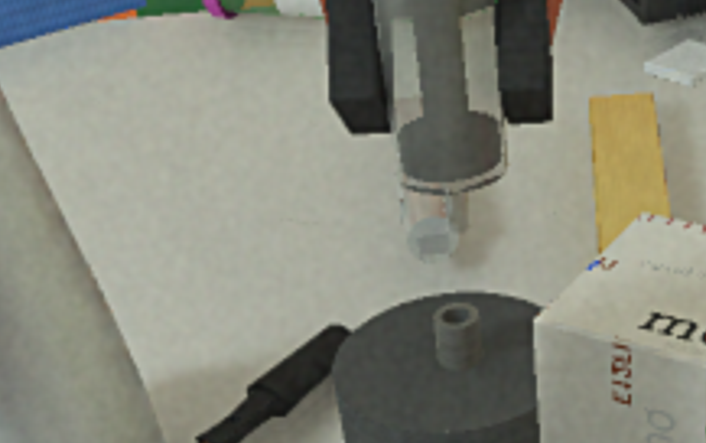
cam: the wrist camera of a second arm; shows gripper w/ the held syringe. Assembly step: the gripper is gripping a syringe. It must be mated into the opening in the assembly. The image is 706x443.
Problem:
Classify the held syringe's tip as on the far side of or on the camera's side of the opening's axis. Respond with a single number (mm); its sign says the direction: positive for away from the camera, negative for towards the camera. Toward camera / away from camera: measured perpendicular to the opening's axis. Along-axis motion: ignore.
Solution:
16.2
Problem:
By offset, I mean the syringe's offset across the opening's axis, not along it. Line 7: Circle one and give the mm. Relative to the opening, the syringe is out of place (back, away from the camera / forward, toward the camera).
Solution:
Back, away from the camera, 16.2 mm
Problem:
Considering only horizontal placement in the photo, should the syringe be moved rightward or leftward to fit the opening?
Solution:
It should be moved leftward.
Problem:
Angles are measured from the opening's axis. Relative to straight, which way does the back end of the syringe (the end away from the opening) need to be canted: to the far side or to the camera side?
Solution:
Camera side
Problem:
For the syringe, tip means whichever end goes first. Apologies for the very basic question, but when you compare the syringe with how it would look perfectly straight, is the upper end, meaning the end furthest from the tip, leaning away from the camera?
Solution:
Yes
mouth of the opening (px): (456,315)
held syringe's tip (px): (458,228)
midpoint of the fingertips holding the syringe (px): (444,112)
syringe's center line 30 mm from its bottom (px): (441,70)
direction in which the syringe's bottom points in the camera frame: [0.11, 0.77, 0.62]
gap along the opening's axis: 8.9 mm
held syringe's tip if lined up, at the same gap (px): (451,274)
